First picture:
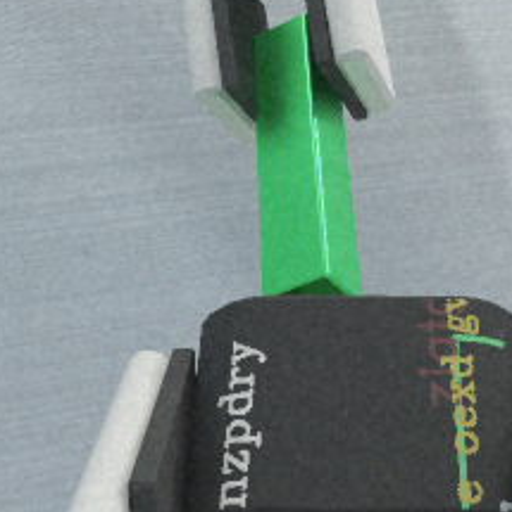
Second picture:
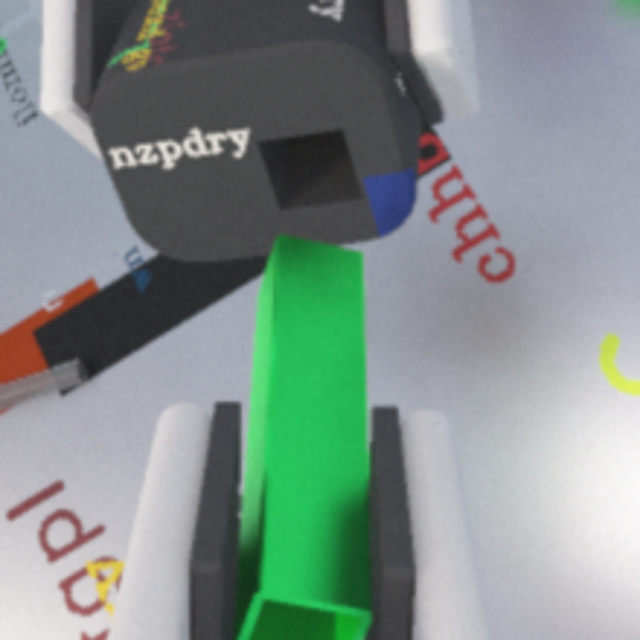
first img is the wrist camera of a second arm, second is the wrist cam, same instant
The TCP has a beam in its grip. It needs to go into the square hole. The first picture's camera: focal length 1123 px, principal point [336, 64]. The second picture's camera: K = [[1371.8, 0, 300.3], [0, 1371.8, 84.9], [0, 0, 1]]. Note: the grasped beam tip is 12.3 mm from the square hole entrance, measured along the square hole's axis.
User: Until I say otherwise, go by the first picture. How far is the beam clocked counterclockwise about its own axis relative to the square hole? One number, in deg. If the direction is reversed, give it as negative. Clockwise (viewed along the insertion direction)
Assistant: -29
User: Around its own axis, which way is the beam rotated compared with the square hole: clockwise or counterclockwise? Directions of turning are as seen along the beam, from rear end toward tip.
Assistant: clockwise
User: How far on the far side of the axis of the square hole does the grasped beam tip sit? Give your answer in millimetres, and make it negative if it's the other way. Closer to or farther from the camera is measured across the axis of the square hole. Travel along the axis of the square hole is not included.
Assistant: 5.6
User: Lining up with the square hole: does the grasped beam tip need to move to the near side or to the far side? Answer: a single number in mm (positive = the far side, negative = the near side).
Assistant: -5.6
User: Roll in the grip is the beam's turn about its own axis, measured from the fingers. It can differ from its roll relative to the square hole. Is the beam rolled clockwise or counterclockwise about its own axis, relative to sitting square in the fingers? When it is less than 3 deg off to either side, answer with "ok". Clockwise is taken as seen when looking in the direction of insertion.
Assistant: clockwise
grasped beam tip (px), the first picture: [313, 300]
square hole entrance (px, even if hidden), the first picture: [307, 366]
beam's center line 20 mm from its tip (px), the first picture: [304, 177]
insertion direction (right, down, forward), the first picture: [-0.01, 0.74, -0.68]
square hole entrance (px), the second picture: [310, 170]
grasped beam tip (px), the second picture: [310, 276]
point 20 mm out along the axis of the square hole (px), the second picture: [291, 284]
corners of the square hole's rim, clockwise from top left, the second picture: [256, 141], [342, 128], [363, 199], [279, 210]
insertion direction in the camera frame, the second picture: [0.11, -0.55, 0.83]
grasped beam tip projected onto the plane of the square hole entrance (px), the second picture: [320, 208]
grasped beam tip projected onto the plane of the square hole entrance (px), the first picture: [310, 388]
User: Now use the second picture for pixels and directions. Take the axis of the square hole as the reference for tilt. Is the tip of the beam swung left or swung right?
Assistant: It's swung left.
